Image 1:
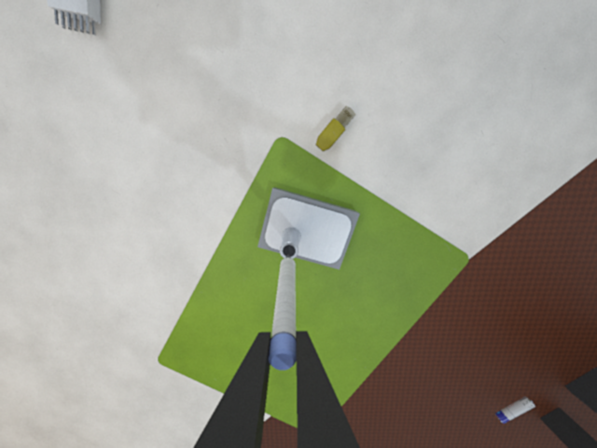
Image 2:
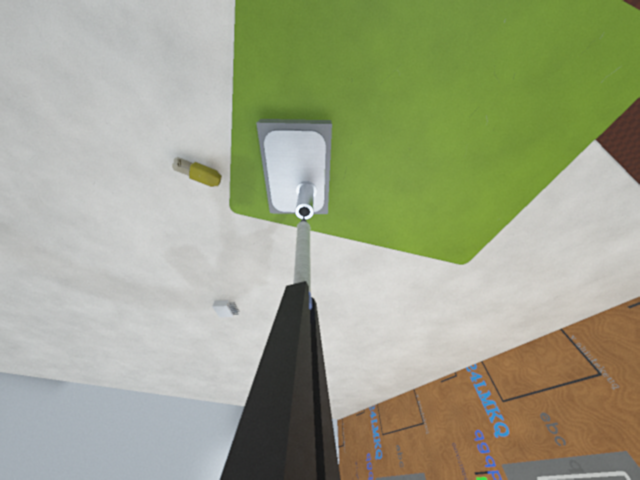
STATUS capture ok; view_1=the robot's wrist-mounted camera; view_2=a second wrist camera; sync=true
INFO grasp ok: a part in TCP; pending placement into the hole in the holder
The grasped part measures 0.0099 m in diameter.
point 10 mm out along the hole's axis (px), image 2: (303, 218)
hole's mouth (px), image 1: (289, 251)
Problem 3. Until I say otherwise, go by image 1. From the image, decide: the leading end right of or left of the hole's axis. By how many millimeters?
0.0 mm
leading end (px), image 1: (288, 254)
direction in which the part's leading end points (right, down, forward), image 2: [-0.04, -0.60, 0.80]
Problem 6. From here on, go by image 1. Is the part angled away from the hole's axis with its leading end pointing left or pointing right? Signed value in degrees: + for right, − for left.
-3
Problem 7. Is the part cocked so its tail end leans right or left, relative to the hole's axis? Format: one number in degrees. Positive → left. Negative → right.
-3
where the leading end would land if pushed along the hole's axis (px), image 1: (289, 251)
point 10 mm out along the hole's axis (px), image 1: (288, 255)
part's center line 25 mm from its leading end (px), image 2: (303, 235)
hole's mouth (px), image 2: (304, 211)
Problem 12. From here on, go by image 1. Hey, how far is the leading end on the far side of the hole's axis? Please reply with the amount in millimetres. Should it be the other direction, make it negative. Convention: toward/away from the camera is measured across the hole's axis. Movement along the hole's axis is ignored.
0.0
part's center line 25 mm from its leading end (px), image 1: (287, 271)
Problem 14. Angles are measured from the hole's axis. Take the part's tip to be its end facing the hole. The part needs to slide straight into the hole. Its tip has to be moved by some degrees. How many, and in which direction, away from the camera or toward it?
3 degrees, away from the camera.
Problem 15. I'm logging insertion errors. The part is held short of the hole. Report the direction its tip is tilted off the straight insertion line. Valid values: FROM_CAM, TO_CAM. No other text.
TO_CAM
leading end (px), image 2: (303, 216)
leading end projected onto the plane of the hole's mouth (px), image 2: (304, 211)
